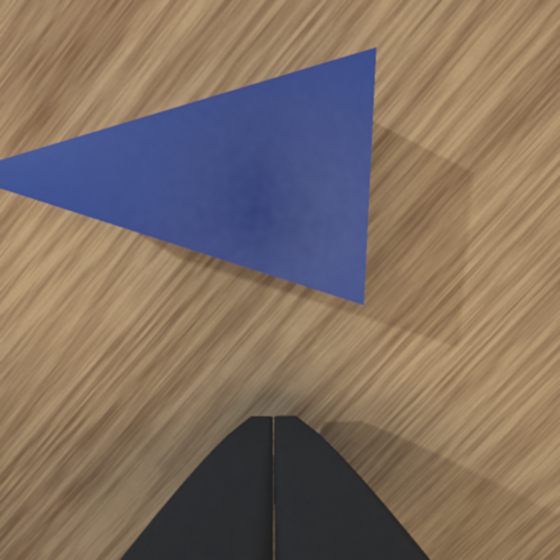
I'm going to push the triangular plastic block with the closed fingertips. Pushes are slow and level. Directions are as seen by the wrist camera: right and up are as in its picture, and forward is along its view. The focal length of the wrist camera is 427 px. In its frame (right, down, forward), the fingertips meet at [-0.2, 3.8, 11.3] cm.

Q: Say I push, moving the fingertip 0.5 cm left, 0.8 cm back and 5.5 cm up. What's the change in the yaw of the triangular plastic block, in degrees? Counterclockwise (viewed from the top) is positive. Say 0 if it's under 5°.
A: 18

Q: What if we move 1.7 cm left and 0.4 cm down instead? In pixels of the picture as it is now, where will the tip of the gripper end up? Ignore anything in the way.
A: [209, 438]
